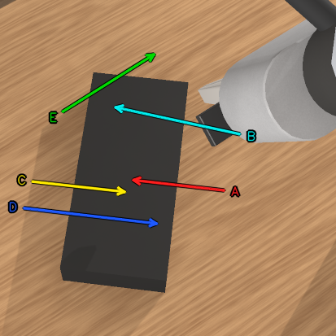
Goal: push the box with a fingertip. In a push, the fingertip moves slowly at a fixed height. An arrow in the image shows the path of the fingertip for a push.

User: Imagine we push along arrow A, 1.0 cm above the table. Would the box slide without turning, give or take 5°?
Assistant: Yes

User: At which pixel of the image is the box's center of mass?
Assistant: (127, 178)

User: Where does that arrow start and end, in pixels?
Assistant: From (223, 190) to (133, 180)
